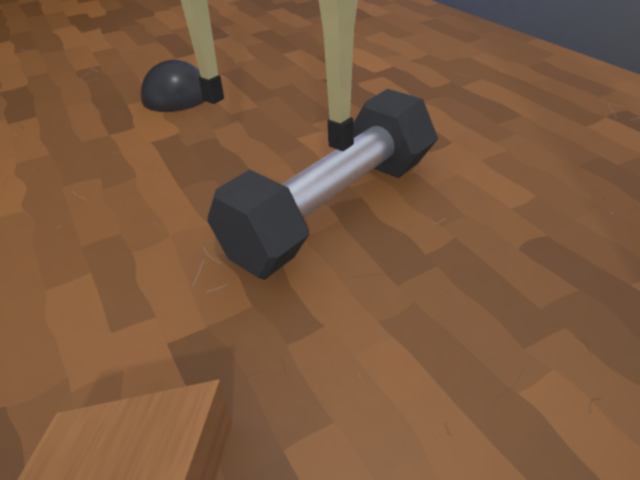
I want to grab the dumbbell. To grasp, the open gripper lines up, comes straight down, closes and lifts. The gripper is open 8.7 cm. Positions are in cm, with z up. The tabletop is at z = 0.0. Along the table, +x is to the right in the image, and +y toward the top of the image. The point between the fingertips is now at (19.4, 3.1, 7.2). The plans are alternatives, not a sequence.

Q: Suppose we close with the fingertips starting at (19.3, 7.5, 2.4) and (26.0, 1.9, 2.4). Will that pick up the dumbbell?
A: Yes

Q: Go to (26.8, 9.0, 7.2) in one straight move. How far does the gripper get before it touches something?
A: All the way

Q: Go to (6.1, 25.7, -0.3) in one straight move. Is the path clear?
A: No.
